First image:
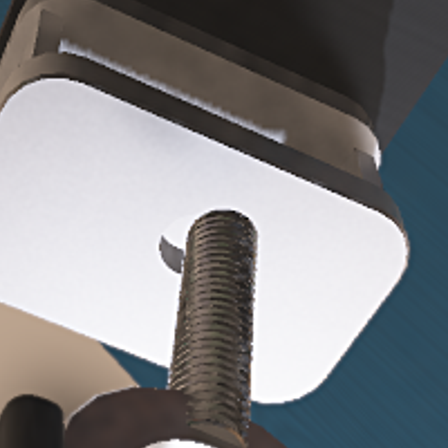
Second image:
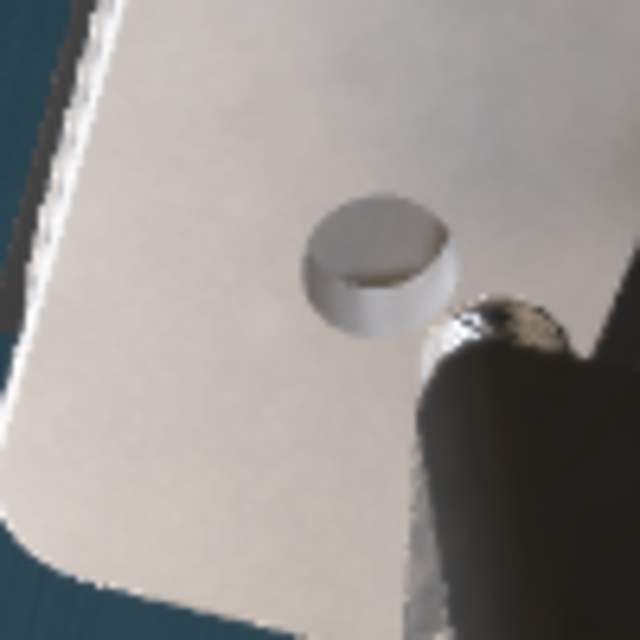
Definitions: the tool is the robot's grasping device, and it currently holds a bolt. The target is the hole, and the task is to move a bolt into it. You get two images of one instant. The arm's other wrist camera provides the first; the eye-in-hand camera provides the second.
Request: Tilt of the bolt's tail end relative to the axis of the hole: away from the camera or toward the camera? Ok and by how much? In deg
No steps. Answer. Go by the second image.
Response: Toward, 5°
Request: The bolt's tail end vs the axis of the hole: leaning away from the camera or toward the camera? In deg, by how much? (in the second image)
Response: Toward, 5°
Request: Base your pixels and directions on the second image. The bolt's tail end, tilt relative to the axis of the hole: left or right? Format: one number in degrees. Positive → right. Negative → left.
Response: -3
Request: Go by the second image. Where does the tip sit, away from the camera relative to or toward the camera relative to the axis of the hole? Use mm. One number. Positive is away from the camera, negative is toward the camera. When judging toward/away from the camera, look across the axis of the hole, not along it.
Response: +2.3
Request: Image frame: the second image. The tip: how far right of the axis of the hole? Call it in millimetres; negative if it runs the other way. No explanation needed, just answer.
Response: +5.7
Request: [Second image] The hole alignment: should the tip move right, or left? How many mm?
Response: Left, 5.7 mm
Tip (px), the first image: (222, 238)
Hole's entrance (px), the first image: (195, 246)
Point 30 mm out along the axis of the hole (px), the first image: (202, 402)
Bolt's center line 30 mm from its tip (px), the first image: (206, 420)
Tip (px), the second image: (498, 365)
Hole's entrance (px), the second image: (379, 268)
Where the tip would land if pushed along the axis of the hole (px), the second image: (489, 295)
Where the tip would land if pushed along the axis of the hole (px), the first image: (219, 203)
